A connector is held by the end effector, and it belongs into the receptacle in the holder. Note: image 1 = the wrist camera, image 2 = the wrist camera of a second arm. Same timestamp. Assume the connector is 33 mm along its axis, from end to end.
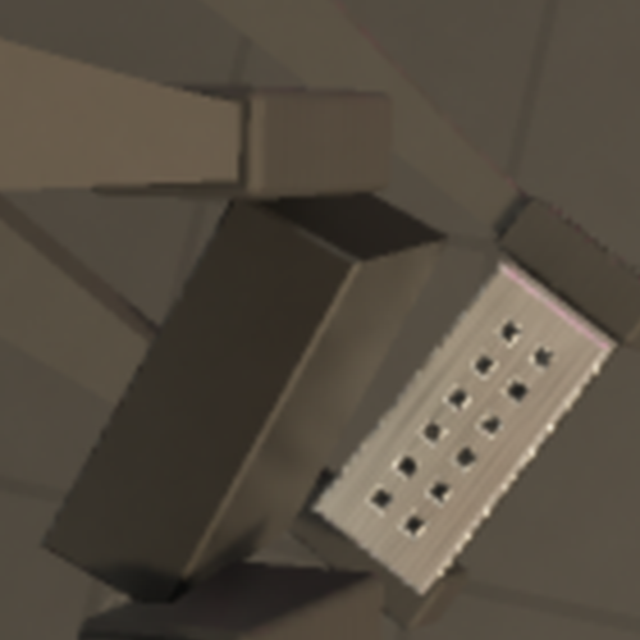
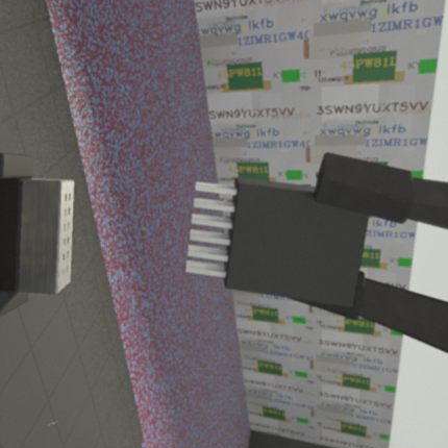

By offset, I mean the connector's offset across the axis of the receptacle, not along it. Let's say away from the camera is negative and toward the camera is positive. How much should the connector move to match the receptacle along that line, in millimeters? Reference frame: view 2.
-9 mm
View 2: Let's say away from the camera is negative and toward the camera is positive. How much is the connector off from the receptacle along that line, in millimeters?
+9 mm
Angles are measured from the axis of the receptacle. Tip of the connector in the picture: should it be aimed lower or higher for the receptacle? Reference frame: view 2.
lower
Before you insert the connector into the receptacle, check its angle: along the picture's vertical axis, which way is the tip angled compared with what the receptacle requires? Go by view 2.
Up
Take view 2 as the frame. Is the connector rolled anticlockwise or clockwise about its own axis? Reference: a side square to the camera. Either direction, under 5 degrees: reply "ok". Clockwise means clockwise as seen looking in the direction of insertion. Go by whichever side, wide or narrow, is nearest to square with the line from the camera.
Anticlockwise
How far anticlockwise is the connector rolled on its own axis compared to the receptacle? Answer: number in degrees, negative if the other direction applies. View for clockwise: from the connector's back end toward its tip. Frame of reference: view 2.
8
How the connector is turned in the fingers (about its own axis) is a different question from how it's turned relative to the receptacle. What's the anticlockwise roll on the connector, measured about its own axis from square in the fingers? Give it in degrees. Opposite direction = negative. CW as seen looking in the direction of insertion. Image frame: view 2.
-28
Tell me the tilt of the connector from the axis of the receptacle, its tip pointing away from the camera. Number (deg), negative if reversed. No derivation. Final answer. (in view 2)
-1
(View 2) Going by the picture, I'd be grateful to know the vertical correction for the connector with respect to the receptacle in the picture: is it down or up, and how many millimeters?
Down, 3 mm
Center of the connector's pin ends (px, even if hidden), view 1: x=348, y=340
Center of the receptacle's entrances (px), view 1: x=461, y=428
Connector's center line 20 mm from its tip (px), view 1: x=268, y=374
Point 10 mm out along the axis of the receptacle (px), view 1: x=443, y=437
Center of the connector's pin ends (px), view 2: x=191, y=226
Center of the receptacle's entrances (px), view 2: x=66, y=234
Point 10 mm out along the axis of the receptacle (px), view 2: x=107, y=236
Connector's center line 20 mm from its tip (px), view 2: x=288, y=239
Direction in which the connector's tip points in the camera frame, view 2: [-0.98, -0.11, 0.14]
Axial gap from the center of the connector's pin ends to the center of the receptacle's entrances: 29 mm
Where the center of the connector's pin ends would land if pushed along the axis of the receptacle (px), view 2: x=57, y=219
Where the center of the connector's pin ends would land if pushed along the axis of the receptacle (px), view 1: x=416, y=328
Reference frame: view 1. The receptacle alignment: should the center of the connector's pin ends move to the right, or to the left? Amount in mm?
4 mm right
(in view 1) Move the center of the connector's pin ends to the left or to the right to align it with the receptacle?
Right
